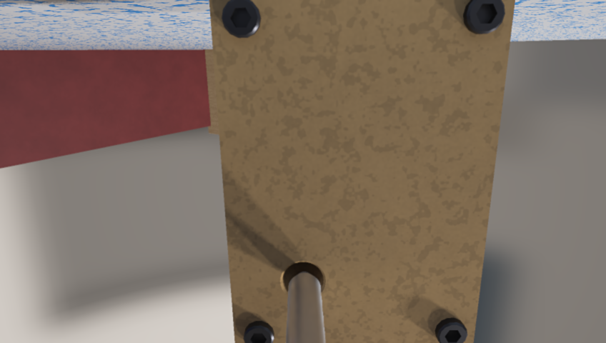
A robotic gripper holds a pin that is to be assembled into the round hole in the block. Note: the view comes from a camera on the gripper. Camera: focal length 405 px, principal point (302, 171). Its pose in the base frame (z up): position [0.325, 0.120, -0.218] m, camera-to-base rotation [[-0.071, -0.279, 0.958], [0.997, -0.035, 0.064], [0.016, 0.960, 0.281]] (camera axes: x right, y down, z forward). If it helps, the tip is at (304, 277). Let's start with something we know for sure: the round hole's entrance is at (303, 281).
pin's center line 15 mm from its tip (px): (305, 323)
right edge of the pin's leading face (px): (311, 277)
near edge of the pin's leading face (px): (304, 271)
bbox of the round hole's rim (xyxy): [282, 262, 323, 299]
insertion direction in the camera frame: [0.00, -0.28, 0.96]
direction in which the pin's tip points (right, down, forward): [-0.01, -0.28, 0.96]
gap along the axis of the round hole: 0 mm
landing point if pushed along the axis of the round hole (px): (304, 277)
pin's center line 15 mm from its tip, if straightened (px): (304, 324)
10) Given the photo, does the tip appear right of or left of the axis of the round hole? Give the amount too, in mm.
0 mm
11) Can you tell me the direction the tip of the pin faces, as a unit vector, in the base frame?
[1.00, 0.06, 0.00]
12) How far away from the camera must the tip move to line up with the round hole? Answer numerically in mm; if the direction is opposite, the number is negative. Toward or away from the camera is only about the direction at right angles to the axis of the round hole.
1
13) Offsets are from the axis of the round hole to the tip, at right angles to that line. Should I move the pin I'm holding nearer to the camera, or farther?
I should move it farther.
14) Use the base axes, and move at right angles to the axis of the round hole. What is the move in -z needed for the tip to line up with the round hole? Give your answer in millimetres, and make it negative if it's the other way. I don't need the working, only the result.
-1
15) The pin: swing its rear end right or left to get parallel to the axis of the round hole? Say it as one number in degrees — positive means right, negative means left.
0
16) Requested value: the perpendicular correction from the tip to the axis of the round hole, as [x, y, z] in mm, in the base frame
[0.0, -0.3, 1.0]
